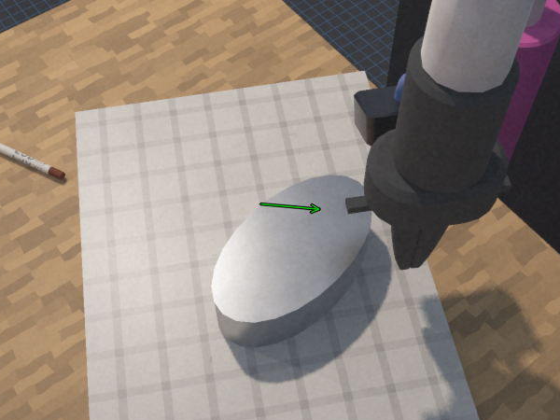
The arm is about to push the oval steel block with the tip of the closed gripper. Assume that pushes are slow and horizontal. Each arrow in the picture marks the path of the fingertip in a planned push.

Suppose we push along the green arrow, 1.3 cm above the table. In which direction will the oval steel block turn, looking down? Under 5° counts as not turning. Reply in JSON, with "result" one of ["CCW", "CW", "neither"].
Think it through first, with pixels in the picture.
The push goes from (260, 204) to (318, 209).
In the picture, it goes mostly right.
The center of mass is at (294, 258). Projected to the push's height, it's at (294, 264).
The push's line passes above the center of mass.
Pushing right, above the center of mass, turns it clockwise.
Answer: {"result": "CW"}
